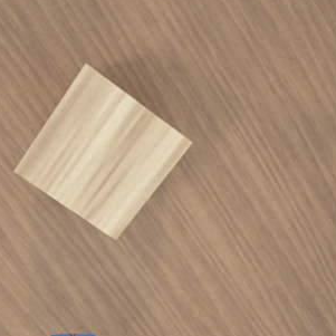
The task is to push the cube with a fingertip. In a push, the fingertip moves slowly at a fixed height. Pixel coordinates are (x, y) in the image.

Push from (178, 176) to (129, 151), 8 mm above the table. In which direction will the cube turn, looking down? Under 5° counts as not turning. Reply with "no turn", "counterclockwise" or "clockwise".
no turn
